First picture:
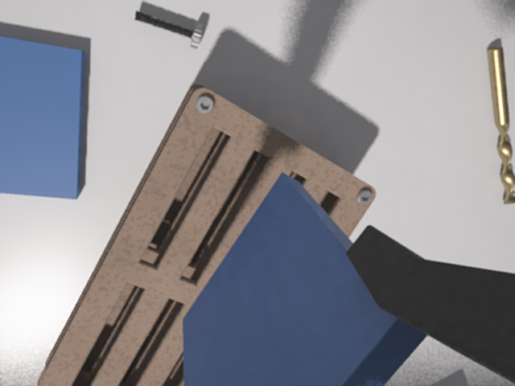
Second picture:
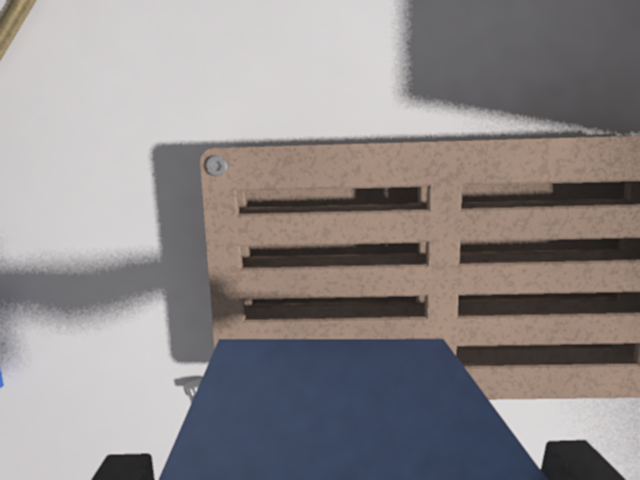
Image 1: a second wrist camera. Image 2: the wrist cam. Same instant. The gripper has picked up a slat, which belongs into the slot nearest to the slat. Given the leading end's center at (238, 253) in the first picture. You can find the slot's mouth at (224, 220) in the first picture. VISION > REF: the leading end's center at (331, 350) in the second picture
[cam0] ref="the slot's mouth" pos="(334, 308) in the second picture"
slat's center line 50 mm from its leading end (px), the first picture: (272, 370)
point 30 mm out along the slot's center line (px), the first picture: (236, 253)
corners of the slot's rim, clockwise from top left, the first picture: (255, 150), (271, 159), (196, 284), (180, 278)
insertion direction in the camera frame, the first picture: [-0.20, -0.32, 0.93]
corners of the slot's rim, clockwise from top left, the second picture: (242, 299), (426, 296), (426, 317), (244, 320)
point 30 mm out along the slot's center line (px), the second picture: (335, 344)
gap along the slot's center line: 32.5 mm
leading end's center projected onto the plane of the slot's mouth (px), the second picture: (330, 310)
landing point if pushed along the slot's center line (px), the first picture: (224, 217)
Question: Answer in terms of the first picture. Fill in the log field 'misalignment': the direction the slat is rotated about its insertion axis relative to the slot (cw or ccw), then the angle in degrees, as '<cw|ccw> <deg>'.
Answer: cw 2
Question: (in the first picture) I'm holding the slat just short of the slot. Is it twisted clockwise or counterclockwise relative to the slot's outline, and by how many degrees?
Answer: Clockwise, 2 degrees.
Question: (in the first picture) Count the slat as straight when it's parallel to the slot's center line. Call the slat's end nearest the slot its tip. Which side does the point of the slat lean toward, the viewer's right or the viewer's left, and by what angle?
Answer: The viewer's right, 2°
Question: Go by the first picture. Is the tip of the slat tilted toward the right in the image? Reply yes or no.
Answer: yes
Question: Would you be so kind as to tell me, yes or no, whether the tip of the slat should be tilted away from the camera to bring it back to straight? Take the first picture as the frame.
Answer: Yes
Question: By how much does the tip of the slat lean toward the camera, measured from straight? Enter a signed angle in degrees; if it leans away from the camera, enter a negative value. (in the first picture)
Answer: 2°
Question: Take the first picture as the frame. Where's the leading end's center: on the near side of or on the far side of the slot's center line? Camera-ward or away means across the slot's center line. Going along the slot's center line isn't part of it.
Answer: near side
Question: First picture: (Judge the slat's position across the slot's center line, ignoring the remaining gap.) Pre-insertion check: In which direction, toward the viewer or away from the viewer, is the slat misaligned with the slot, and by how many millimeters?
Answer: Toward the viewer, 1.2 mm
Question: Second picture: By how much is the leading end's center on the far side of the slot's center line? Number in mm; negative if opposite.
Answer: 0.6
